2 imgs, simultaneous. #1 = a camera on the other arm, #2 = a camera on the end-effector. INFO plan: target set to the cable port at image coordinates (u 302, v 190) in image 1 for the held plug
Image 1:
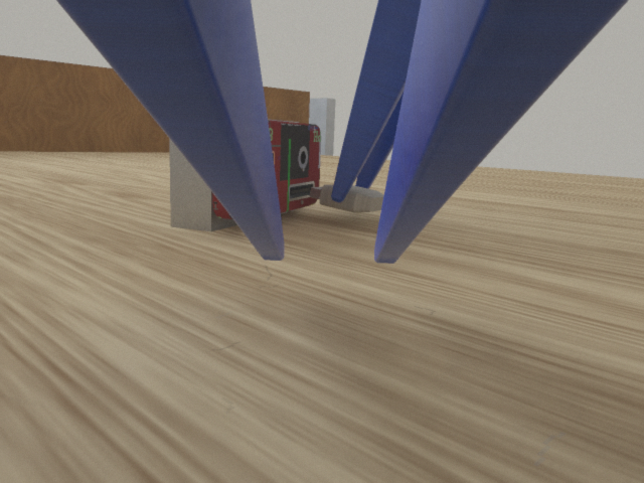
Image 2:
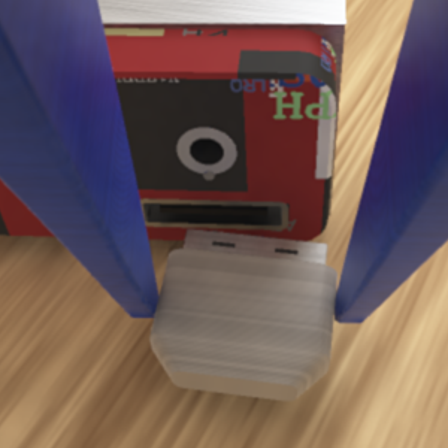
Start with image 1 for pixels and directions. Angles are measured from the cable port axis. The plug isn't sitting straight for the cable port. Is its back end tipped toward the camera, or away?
Toward
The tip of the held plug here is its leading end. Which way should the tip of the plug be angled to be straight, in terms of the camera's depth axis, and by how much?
Toward the camera, 3°
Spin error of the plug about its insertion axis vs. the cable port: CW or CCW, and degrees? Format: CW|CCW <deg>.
CW 3
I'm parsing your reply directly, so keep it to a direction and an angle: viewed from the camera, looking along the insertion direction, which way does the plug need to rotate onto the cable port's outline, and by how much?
counterclockwise 3°
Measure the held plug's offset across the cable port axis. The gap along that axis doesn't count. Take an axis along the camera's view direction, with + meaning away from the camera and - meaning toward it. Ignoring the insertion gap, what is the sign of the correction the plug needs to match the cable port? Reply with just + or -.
-
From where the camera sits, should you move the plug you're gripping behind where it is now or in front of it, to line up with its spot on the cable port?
In front
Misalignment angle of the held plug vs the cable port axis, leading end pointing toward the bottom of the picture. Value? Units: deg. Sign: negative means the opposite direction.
-7
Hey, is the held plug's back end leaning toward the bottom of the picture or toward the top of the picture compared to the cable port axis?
down
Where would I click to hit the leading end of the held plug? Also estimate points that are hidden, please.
(322, 191)
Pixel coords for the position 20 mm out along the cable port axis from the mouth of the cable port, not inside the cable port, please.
(341, 194)
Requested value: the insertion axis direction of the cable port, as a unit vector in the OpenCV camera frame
[-0.92, -0.11, 0.37]
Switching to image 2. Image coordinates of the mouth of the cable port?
(212, 214)
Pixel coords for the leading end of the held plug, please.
(256, 242)
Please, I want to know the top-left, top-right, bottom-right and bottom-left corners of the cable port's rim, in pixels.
(142, 202), (282, 206), (282, 225), (146, 222)
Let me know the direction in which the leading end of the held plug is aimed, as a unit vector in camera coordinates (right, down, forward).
[0.14, -0.84, 0.52]
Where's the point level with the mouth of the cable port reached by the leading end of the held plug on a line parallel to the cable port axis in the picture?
(259, 217)
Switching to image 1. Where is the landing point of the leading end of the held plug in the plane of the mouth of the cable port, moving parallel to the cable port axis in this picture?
(309, 190)
